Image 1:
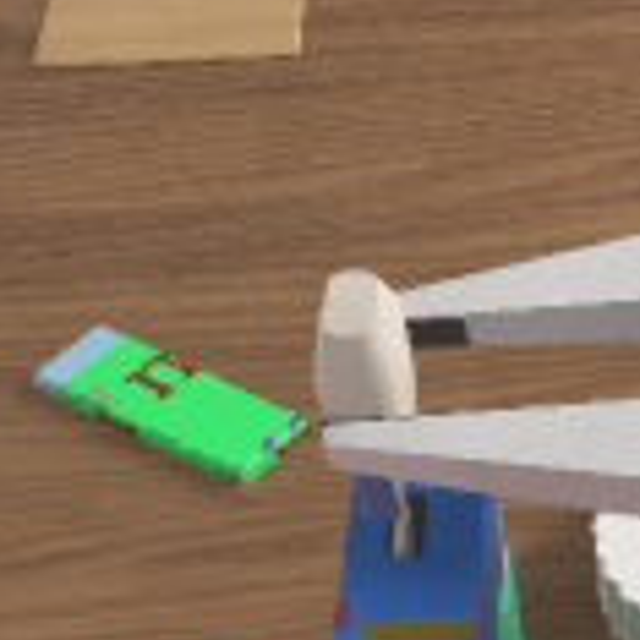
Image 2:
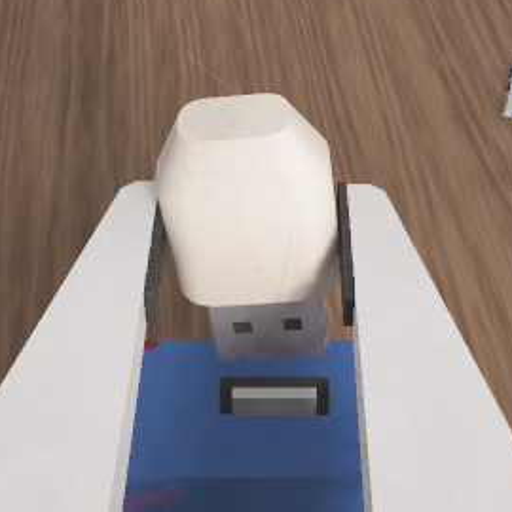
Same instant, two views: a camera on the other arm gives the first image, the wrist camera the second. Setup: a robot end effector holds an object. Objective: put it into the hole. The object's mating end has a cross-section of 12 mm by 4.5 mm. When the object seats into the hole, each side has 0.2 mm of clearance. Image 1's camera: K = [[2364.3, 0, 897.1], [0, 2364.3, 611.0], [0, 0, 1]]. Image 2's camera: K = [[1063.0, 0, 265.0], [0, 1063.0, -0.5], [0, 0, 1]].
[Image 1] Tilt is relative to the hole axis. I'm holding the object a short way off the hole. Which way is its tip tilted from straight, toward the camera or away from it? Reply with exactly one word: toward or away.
away
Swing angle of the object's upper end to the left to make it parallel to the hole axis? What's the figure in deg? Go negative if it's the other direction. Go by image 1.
-0.9
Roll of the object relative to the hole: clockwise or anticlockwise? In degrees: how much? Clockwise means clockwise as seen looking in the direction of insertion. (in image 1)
clockwise, 0.8°
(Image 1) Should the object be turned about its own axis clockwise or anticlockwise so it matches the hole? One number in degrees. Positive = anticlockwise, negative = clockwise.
0.8
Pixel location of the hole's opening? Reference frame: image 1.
[406, 525]
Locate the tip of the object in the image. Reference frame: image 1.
[388, 483]
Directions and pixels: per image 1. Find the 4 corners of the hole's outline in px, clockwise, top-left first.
[391, 493], [428, 492], [422, 558], [383, 559]
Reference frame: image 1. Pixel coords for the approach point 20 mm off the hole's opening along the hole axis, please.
[385, 409]
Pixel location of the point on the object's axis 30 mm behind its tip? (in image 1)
[354, 320]
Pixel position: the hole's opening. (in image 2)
[274, 395]
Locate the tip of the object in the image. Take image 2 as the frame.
[274, 342]
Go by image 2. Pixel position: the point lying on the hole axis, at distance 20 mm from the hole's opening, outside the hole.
[276, 274]
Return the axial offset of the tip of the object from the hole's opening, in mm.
7.6 mm
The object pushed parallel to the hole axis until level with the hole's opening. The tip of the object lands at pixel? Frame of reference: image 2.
[273, 385]
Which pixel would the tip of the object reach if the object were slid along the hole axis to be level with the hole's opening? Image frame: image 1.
[396, 526]
